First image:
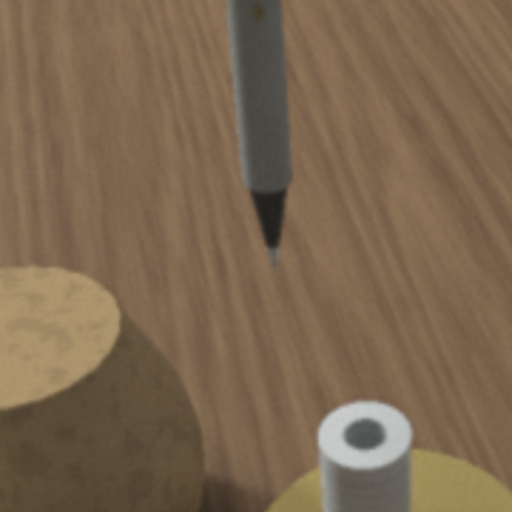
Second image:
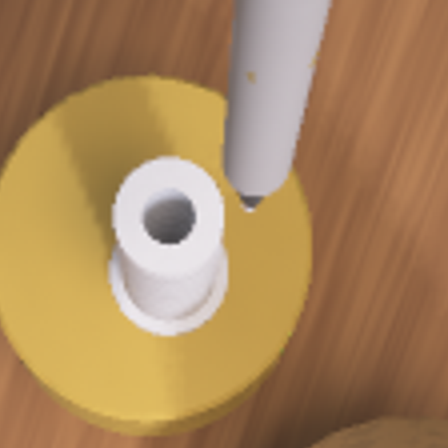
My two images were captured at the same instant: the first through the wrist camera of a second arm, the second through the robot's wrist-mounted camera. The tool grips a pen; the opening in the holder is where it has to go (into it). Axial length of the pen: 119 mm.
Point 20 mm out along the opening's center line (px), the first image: (362, 347)
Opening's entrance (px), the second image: (169, 216)
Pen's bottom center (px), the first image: (274, 265)
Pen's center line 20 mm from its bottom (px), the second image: (258, 145)
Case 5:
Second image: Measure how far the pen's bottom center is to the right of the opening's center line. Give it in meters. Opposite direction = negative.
0.0102
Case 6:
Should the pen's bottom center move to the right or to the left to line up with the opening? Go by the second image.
Left
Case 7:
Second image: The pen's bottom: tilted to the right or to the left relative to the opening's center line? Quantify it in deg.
1° right
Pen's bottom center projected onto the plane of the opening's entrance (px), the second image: (233, 286)
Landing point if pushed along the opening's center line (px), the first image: (289, 425)
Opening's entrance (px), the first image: (365, 434)
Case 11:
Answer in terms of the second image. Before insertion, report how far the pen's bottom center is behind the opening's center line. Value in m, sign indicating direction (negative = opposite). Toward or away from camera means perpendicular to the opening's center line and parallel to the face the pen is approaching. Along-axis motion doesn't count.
-0.0088
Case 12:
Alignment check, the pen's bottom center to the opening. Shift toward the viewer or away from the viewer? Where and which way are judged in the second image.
Away
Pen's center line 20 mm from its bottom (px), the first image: (265, 155)
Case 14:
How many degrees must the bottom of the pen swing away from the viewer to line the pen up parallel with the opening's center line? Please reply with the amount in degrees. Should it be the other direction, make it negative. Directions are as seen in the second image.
0
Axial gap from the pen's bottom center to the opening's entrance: 0.0349 m
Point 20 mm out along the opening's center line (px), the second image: (168, 167)
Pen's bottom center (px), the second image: (248, 209)
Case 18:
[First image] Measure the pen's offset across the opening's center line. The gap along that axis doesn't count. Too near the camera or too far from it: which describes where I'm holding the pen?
Too far from it.
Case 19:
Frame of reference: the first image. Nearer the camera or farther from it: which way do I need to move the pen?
Nearer the camera.
